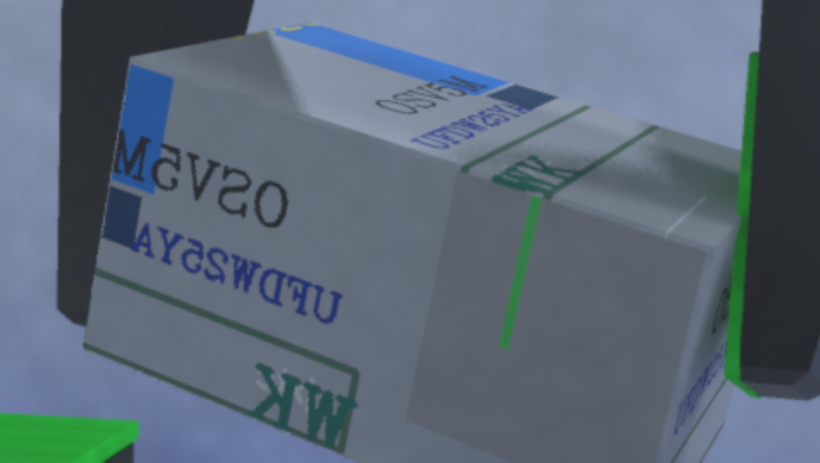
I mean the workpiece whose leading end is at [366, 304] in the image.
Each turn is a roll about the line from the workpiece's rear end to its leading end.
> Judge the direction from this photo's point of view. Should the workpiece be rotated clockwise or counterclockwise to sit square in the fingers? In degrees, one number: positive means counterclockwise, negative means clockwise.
15
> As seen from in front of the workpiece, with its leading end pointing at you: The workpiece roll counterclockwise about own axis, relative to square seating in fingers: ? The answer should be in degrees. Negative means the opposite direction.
-15
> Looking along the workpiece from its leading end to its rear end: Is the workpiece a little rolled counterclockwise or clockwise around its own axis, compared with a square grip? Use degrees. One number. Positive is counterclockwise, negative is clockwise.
-15
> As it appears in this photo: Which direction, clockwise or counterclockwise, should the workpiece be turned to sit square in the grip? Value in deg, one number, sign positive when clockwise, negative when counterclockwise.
-15
